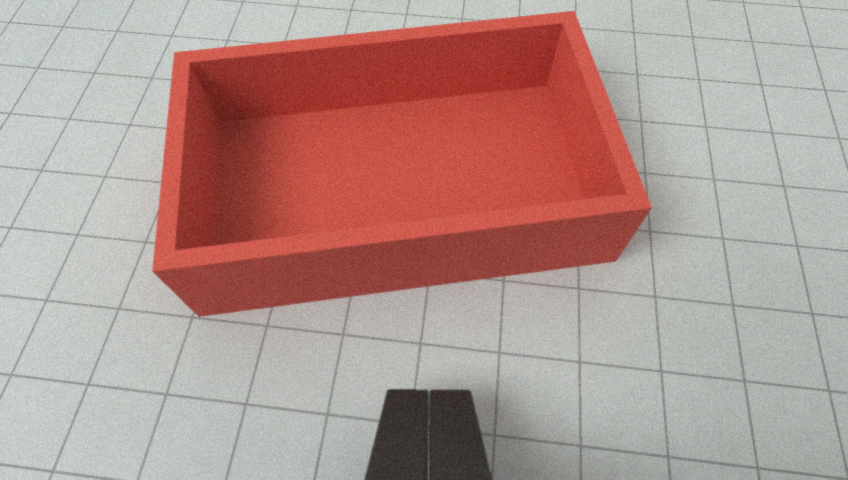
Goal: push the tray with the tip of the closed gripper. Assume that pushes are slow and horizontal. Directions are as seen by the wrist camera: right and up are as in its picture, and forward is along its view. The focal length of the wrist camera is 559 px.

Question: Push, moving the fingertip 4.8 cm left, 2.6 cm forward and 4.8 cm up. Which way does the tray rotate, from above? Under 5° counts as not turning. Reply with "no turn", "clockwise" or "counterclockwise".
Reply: clockwise
